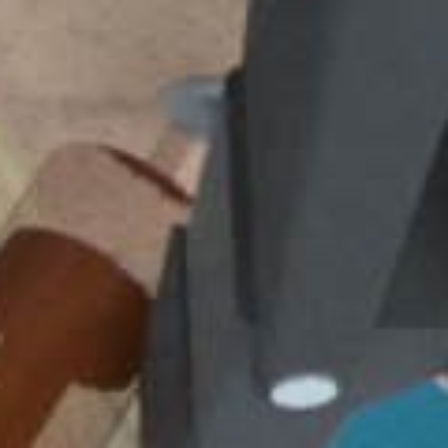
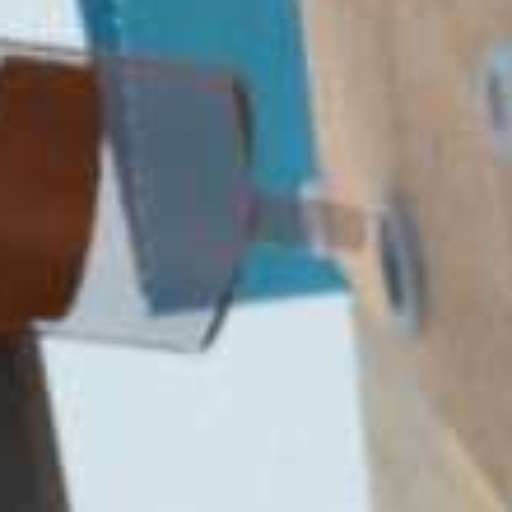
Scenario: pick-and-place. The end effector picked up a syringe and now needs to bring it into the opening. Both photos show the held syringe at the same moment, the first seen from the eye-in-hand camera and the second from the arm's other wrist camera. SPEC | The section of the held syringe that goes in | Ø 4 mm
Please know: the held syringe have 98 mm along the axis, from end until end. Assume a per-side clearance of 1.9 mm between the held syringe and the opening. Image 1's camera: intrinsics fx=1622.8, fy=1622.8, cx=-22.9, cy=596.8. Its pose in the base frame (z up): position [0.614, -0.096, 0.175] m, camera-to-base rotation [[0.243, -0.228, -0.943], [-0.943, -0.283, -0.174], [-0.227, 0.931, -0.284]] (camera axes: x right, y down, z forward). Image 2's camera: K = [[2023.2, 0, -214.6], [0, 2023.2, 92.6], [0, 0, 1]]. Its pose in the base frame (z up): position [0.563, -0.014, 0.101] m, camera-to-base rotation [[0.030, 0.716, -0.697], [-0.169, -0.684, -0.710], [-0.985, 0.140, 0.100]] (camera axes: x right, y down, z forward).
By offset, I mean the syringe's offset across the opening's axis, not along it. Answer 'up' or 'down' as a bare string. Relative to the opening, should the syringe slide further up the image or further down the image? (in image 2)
down

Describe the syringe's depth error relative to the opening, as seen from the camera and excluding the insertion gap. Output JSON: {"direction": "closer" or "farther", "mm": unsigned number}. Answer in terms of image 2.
{"direction": "closer", "mm": 1.6}

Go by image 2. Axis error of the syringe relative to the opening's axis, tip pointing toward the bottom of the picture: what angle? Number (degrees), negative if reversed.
14

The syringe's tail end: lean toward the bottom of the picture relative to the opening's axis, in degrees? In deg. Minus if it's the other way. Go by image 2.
-14

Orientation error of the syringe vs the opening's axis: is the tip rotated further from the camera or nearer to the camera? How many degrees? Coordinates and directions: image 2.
10 degrees further
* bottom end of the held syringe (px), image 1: (183, 131)
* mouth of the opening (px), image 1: (216, 118)
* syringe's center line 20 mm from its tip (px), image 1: (89, 278)
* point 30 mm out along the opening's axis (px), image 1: (160, 372)
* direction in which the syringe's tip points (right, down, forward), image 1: [0.51, -0.82, 0.24]
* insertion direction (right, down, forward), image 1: [0.23, -0.93, 0.28]
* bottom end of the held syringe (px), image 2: (360, 231)
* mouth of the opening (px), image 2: (391, 264)
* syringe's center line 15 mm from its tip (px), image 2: (158, 204)
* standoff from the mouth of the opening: 2.0 mm
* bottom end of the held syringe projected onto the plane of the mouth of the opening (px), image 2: (388, 227)
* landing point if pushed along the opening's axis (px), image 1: (187, 115)
